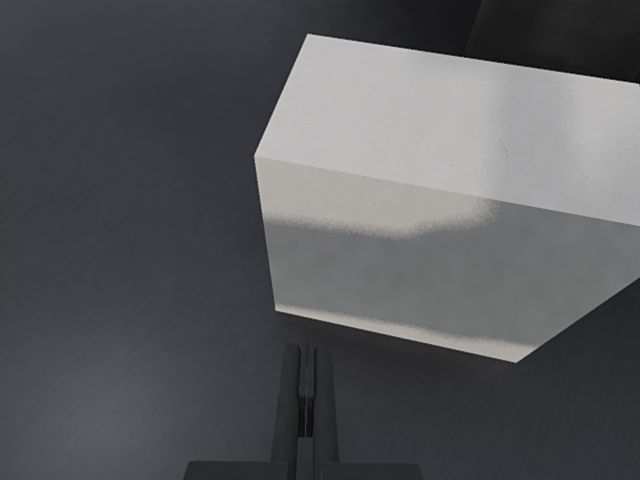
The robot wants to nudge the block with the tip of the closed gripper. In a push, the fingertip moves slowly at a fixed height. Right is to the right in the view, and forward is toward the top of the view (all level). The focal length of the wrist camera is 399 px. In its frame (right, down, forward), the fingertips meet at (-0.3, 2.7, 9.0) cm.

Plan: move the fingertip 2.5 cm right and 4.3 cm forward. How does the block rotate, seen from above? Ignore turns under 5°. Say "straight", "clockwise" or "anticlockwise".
clockwise

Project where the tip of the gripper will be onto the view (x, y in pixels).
(395, 212)

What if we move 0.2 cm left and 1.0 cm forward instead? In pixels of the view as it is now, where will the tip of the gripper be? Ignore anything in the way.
(299, 319)

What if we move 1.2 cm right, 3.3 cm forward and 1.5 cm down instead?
(347, 268)

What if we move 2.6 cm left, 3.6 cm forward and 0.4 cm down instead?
(218, 237)

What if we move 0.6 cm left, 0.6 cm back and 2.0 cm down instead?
(283, 406)

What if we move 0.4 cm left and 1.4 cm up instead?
(289, 337)
